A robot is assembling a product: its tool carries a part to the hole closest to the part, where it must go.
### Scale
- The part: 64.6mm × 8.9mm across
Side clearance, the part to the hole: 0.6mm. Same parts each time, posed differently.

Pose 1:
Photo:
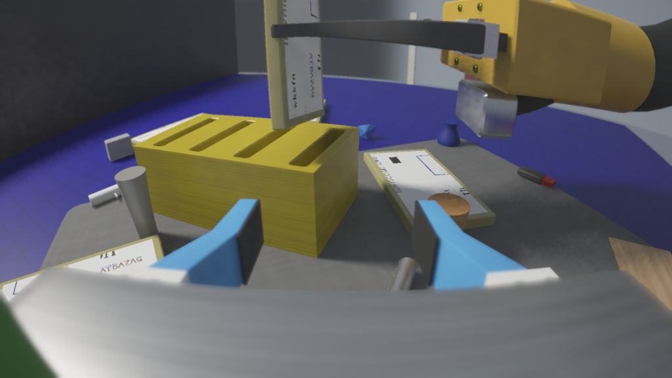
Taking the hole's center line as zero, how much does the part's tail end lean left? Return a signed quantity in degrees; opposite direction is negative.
1.8
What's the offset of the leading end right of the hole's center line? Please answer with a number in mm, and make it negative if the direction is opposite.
-11.2
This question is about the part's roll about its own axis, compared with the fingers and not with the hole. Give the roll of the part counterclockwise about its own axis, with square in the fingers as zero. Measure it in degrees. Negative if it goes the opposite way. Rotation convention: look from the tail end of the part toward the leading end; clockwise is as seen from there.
-15.0
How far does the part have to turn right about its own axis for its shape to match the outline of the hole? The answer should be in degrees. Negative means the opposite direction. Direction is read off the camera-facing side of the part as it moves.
-4.3
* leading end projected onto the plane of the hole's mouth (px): (302, 142)
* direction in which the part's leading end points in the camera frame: [0.05, 0.95, 0.31]

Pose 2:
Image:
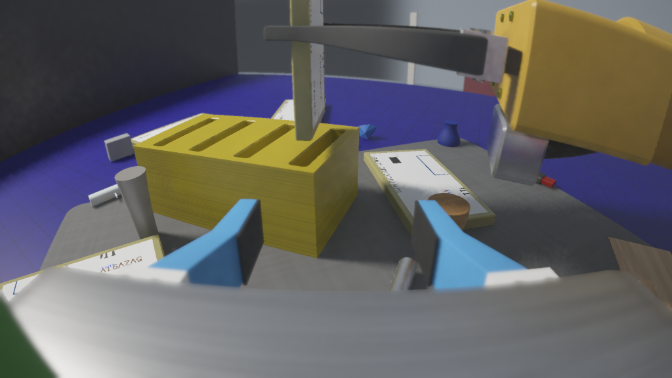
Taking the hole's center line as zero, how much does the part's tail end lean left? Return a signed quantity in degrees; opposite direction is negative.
0.3
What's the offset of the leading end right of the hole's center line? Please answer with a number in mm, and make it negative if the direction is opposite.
-5.0
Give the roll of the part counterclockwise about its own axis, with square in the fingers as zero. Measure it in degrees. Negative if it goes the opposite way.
15.9
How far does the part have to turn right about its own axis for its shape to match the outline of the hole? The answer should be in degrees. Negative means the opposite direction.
-15.8
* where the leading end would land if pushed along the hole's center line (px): (312, 143)
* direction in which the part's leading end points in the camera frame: [0.01, 0.90, 0.44]

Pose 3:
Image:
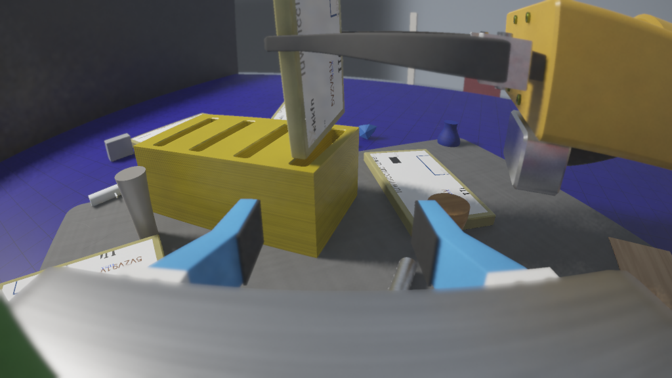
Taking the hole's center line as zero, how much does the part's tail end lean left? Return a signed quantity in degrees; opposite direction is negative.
3.0
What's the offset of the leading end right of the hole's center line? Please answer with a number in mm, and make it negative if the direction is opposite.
0.3
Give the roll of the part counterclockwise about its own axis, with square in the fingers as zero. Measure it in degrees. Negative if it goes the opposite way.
0.0
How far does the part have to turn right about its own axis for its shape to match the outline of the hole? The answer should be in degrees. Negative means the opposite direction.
0.0
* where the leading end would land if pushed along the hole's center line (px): (321, 144)
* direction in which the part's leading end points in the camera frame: [0.04, 0.81, 0.58]

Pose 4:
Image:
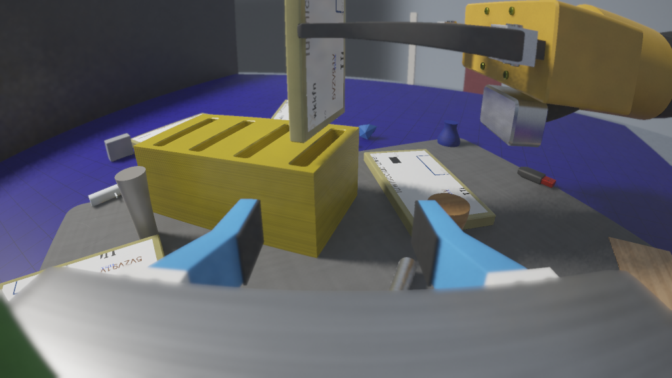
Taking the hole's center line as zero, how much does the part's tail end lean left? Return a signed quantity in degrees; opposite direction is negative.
0.0
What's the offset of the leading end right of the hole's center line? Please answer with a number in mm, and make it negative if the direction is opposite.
0.2
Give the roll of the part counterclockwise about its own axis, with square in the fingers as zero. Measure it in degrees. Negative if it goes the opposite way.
-19.7
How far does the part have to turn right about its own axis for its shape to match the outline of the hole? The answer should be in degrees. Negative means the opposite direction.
0.0
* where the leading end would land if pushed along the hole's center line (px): (321, 144)
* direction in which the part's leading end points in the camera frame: [0.00, 0.89, 0.46]

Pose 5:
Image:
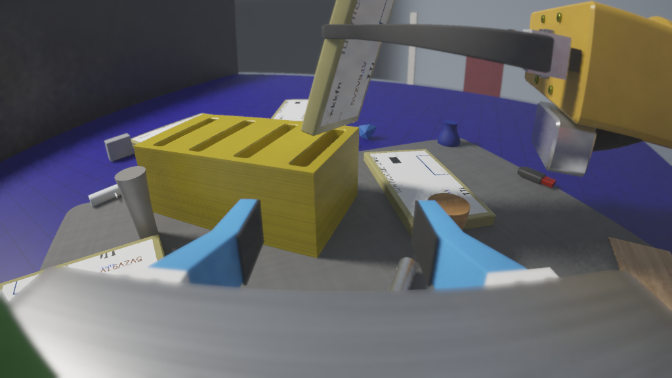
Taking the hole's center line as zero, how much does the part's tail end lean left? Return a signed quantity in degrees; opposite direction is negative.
-15.8
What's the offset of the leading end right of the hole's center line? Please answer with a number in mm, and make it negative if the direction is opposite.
7.1
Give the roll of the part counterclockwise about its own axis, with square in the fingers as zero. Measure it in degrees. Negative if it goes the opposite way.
-5.9
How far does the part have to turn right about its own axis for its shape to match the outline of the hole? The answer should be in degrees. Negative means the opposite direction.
5.0
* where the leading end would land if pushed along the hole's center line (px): (332, 143)
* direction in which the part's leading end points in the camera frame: [-0.27, 0.87, 0.42]

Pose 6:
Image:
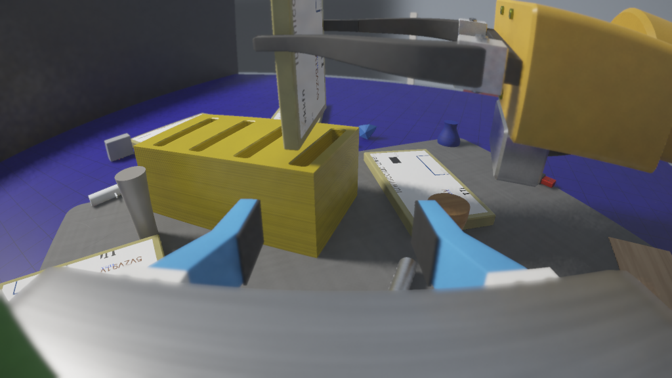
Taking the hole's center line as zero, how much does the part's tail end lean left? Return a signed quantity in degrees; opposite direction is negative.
1.6
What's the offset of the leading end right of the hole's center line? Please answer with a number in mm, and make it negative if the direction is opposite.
-7.7
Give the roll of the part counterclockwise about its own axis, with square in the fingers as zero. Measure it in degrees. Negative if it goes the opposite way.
8.6
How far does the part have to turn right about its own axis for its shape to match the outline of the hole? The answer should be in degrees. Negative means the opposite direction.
-8.6
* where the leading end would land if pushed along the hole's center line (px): (308, 143)
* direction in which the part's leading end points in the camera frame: [0.02, 0.83, 0.55]

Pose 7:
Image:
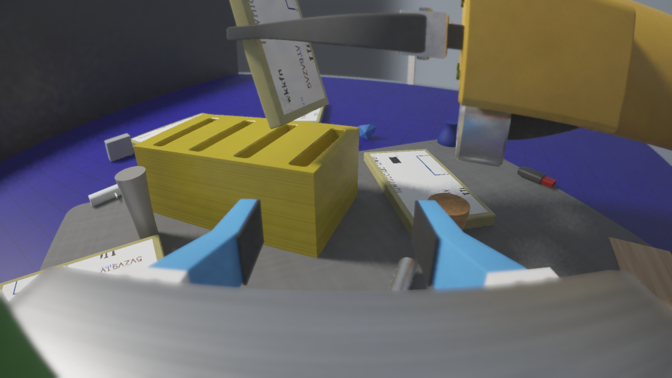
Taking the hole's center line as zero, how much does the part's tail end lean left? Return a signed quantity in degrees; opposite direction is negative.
15.6
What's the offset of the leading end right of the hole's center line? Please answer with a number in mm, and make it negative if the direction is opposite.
-10.2
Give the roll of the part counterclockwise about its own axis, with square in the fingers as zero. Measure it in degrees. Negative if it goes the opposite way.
0.4
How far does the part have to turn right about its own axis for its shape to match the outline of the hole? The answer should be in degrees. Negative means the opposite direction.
0.0
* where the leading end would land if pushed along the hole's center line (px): (304, 143)
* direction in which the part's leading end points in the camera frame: [0.28, 0.91, 0.31]

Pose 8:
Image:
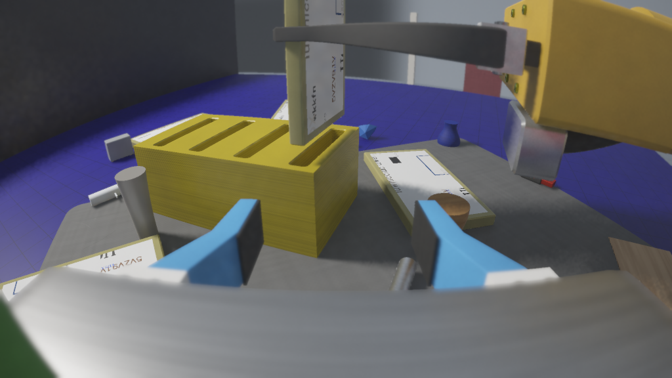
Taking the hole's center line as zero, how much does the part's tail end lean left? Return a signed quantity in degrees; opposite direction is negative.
0.0
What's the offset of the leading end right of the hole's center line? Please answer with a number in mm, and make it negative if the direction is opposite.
0.0
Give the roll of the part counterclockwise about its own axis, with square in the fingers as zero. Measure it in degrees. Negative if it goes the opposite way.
0.0
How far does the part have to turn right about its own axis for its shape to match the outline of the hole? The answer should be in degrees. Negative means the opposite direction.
0.0
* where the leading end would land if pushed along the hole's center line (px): (320, 144)
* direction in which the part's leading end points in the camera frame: [0.00, 0.89, 0.47]
